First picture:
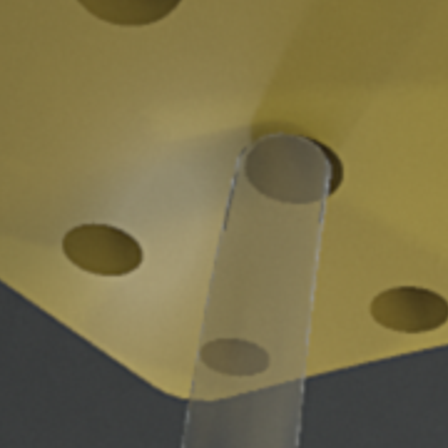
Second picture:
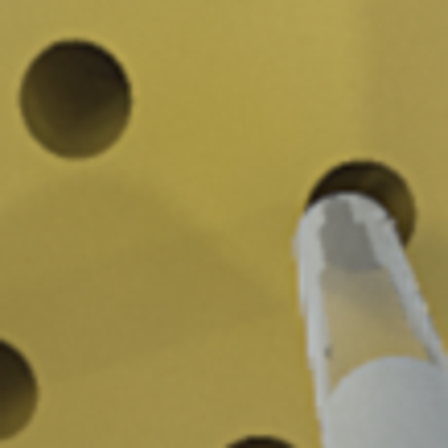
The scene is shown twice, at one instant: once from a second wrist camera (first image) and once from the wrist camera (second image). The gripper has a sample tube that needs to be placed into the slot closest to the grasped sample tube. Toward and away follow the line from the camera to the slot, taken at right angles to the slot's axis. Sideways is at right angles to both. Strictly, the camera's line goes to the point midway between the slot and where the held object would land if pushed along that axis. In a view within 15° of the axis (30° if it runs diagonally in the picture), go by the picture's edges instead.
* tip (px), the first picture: (284, 163)
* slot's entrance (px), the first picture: (293, 170)
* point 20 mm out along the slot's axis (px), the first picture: (268, 302)
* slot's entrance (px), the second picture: (360, 216)
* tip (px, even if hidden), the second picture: (345, 244)
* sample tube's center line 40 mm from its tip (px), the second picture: (386, 392)
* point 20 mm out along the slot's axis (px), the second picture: (381, 277)
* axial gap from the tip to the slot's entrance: 2 mm
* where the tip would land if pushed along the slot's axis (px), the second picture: (343, 239)
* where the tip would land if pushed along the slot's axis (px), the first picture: (286, 153)
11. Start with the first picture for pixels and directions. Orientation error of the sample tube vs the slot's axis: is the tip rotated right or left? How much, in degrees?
left, 1°
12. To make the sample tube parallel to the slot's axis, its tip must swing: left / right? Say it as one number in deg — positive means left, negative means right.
-1
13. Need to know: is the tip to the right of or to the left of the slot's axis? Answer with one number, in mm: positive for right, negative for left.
-1
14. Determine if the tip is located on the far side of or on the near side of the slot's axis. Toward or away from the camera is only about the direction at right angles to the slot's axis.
near side
